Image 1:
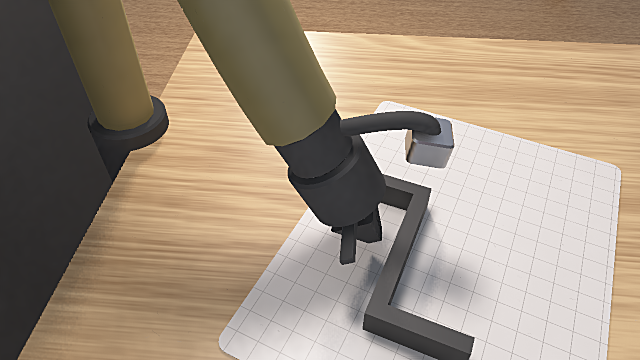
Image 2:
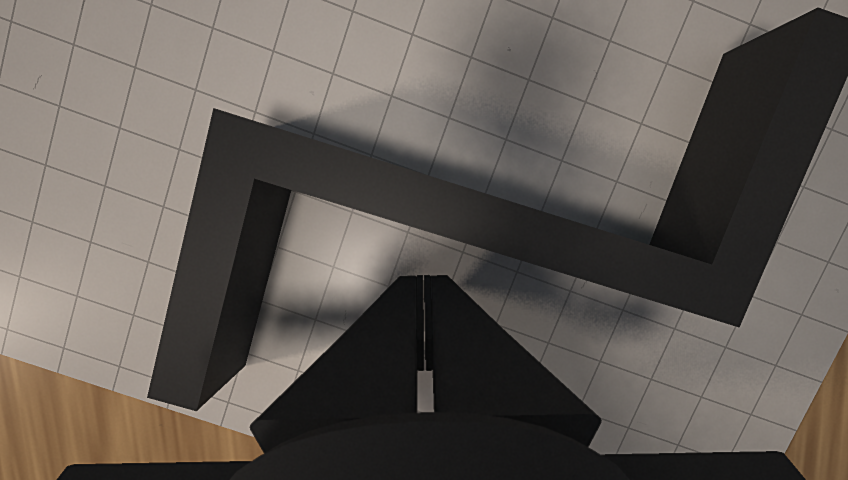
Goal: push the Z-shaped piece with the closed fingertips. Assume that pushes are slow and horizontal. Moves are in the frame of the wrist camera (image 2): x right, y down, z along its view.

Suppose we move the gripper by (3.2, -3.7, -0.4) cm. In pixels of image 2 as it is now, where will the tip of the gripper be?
(526, 173)

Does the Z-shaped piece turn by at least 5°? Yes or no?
No
